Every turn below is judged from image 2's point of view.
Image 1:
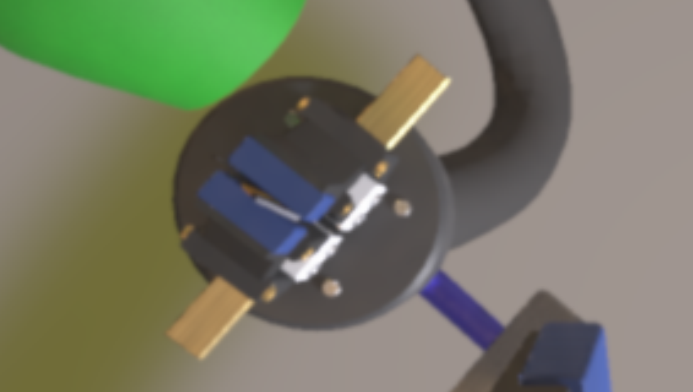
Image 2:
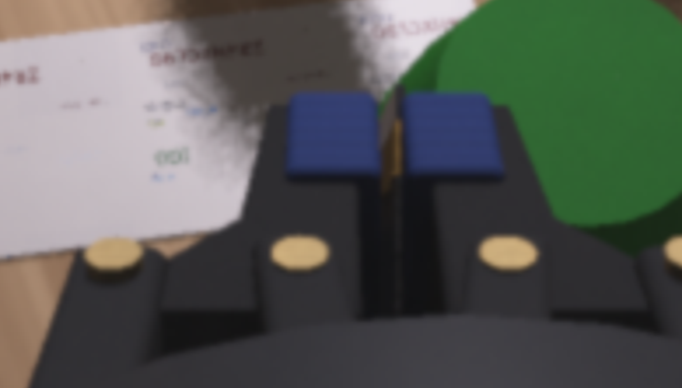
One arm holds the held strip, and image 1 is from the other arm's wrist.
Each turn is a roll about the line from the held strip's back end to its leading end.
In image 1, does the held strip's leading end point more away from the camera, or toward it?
toward
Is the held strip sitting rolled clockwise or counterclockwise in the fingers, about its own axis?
clockwise
